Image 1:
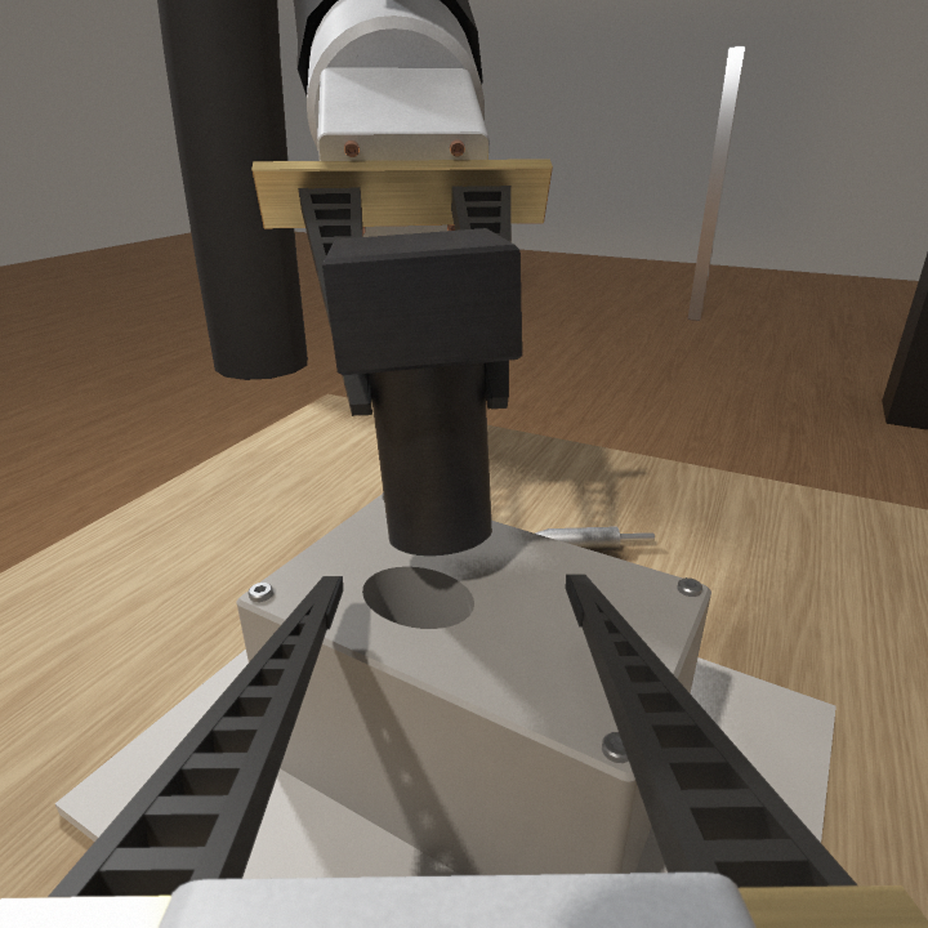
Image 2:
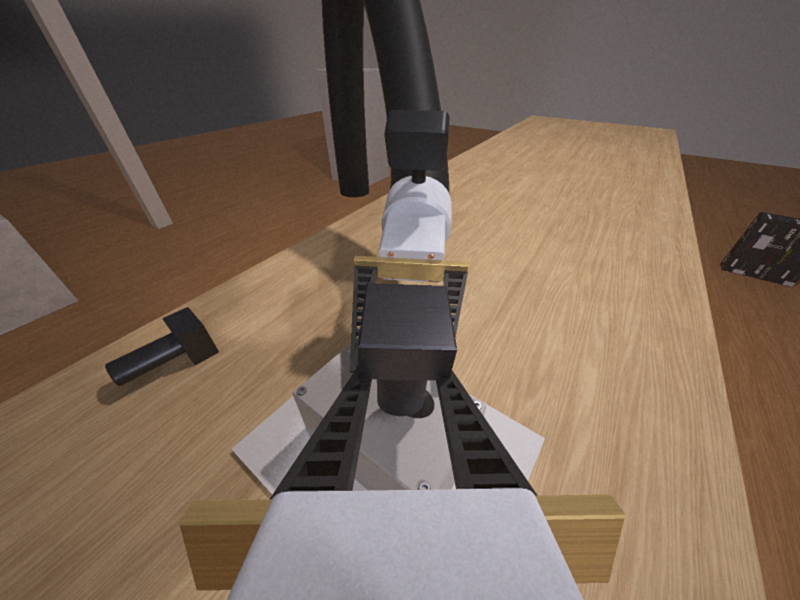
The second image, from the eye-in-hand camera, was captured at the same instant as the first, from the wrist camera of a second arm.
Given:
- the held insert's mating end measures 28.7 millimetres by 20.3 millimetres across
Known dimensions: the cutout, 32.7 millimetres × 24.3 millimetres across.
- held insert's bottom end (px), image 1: [441, 538]
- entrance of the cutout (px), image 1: [417, 595]
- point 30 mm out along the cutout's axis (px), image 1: [413, 500]
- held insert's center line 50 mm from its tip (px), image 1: [426, 363]
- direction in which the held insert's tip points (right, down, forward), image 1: [0.06, 0.91, 0.42]
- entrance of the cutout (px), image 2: [411, 399]
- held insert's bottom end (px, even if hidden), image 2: [400, 401]
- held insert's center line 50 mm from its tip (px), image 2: [404, 351]
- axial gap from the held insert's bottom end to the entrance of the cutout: 12.0 mm
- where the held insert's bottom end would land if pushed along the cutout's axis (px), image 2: [400, 412]
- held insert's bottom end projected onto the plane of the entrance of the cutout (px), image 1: [441, 573]
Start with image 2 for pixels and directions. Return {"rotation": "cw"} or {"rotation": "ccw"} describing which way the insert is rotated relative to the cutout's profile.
{"rotation": "ccw"}
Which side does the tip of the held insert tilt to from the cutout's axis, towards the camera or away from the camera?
away
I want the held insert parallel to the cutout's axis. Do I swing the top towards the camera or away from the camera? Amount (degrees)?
away, 3.0°
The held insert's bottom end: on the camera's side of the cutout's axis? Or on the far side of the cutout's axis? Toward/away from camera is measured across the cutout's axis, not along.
camera's side
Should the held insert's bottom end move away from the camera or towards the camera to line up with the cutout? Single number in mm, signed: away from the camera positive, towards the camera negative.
+9.4
